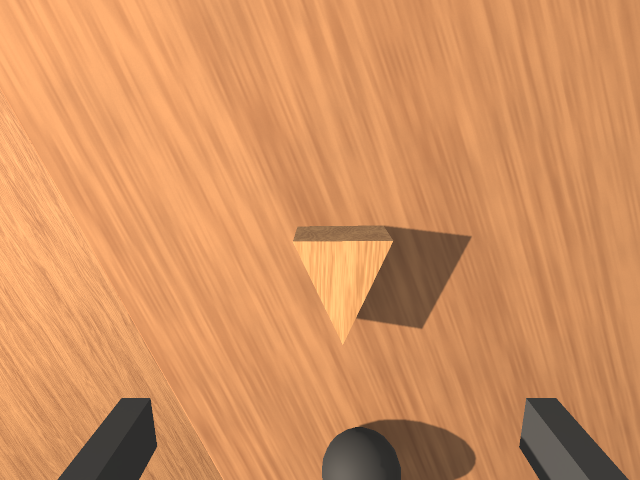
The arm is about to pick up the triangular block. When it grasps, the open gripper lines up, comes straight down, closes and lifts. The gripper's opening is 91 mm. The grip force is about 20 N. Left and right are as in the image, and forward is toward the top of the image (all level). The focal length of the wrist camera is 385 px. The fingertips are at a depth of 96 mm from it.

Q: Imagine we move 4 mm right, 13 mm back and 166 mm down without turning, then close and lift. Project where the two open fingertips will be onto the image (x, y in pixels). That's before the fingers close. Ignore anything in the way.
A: (268, 263) and (403, 262)

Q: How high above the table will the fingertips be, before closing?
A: 15 mm

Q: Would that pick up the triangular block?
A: Yes.
